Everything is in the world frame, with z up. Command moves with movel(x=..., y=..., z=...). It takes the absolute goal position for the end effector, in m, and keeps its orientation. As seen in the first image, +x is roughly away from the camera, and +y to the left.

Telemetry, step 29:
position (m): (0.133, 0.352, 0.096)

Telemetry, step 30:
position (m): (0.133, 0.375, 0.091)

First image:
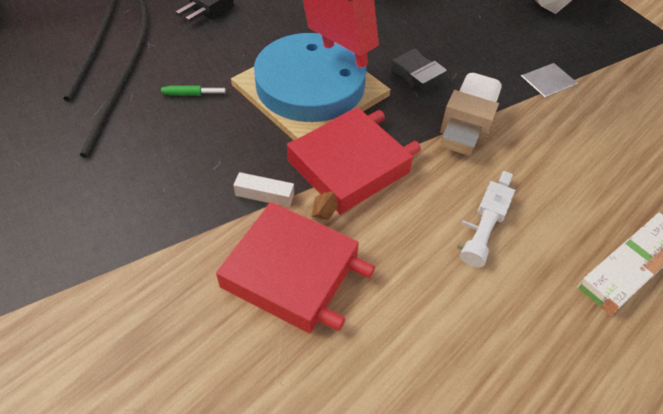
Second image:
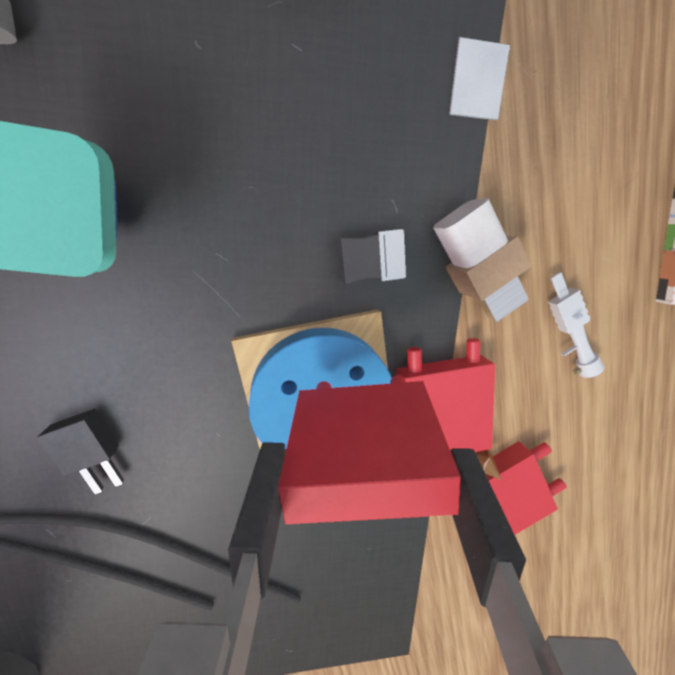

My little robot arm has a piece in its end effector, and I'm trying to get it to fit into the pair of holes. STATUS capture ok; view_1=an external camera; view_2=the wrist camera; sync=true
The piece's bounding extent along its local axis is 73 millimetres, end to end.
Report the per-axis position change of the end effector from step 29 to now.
(0.000, 0.023, -0.005)
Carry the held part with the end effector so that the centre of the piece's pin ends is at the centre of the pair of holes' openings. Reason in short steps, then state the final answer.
Now at (0.133, 0.375, 0.091)
Move by (0.012, 0.012, -0.015)
x: 0.133 + 0.012 = 0.145
y: 0.375 + 0.012 = 0.387
z: 0.091 - 0.015 = 0.076
=> movel(x=0.145, y=0.387, z=0.076)
